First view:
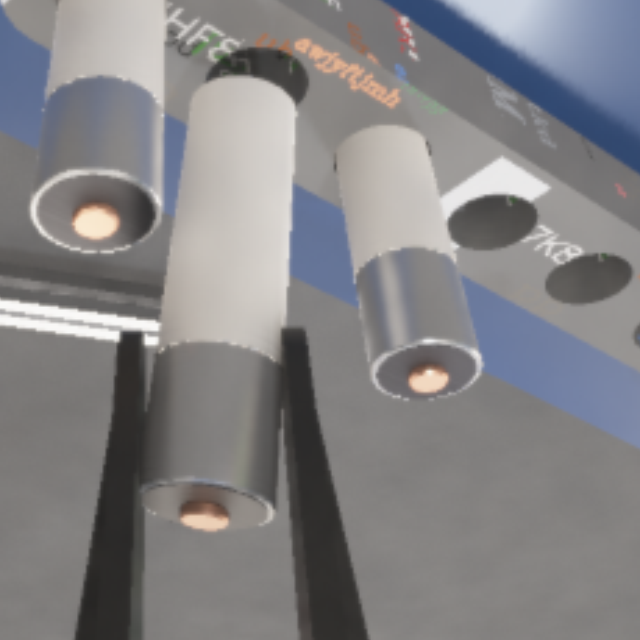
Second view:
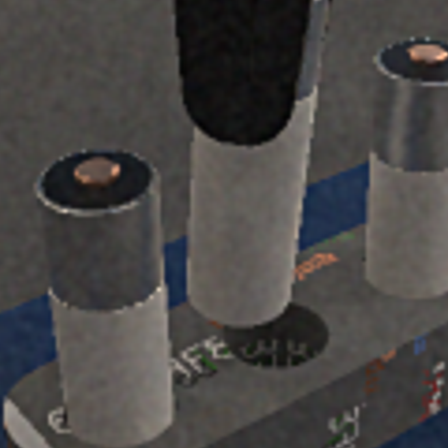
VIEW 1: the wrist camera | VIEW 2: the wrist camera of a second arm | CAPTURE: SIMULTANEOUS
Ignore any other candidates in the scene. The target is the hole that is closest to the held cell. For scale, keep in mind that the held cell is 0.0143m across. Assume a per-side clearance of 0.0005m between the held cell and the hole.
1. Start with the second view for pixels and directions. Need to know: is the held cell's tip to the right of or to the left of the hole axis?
Left
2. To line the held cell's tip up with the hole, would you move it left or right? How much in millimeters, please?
Right, 5.1 mm
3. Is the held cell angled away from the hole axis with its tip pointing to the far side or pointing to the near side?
Far side
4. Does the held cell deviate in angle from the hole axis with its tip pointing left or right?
Left
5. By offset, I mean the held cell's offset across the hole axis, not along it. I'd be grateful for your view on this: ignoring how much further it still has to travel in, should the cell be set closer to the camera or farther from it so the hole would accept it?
farther
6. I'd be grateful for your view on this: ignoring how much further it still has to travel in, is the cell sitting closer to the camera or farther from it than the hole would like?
closer
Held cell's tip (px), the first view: (243, 107)
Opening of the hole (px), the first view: (256, 85)
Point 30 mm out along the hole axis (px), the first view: (272, 261)
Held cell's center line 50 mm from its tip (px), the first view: (204, 508)
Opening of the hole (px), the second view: (275, 333)
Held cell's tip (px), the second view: (238, 290)
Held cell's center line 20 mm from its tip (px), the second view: (248, 178)
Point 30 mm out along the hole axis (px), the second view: (275, 149)
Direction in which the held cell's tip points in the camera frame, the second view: [-0.11, 0.70, 0.70]
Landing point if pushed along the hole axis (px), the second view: (239, 340)
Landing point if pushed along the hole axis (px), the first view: (240, 62)
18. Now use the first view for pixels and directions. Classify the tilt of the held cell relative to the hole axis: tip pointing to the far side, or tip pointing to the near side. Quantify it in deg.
Near side, 6 degrees
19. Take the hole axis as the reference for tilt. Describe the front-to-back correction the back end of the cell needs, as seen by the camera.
Leaning toward the camera
